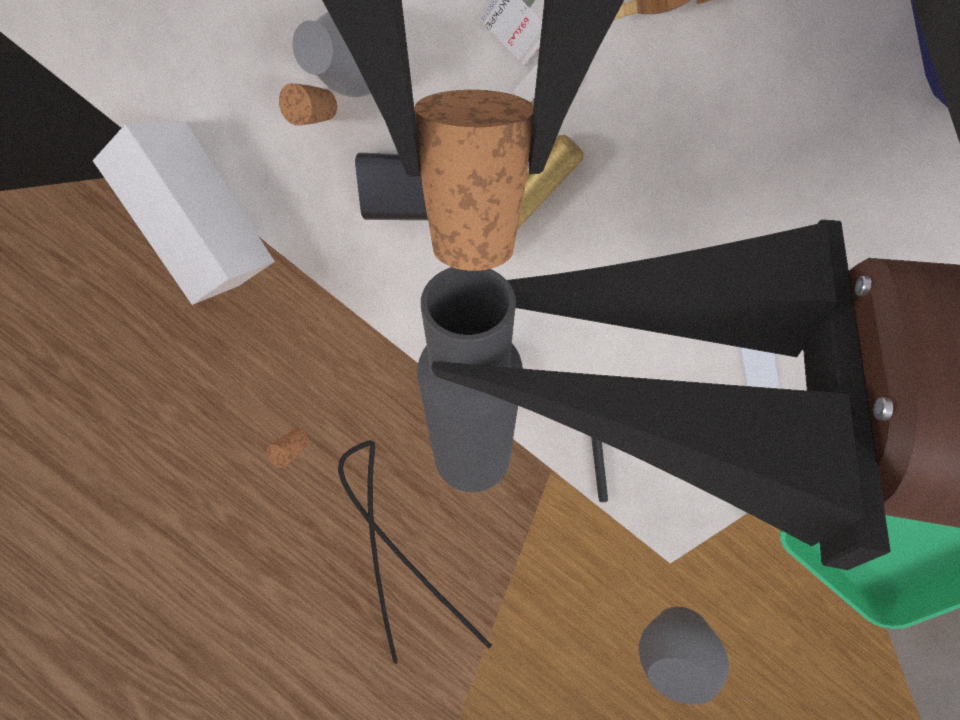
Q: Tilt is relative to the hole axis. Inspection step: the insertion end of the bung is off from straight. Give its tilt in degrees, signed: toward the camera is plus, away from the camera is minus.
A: 18°

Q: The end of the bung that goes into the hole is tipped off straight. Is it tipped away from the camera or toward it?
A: toward

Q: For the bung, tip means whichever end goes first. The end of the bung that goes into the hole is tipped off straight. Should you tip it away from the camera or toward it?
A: away

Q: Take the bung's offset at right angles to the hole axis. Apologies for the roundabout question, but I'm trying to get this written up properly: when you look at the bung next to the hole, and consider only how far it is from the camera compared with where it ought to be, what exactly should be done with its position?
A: Move it farther from the camera

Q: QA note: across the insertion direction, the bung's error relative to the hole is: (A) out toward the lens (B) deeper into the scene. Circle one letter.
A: A

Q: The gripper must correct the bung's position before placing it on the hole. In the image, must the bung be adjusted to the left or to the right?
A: To the left
